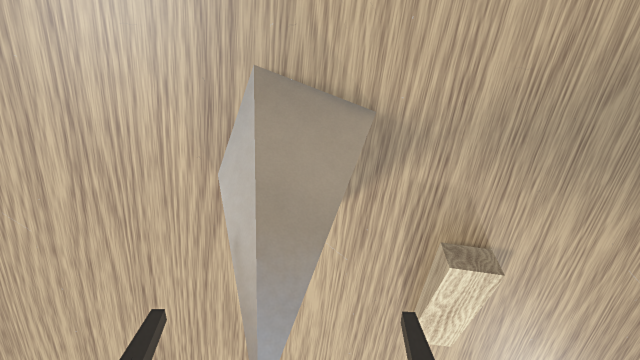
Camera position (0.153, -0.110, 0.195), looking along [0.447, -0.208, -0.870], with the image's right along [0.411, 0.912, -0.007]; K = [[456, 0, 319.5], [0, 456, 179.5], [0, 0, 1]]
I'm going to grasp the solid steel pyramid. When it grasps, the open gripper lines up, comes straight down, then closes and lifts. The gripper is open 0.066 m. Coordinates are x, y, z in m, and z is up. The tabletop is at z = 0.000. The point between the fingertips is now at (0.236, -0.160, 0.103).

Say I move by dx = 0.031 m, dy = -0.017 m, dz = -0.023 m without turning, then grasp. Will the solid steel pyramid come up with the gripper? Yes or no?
No

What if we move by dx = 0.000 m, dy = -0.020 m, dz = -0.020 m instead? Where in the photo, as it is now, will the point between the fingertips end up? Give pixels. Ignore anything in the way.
(234, 286)

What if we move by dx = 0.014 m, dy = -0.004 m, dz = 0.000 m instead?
(293, 349)
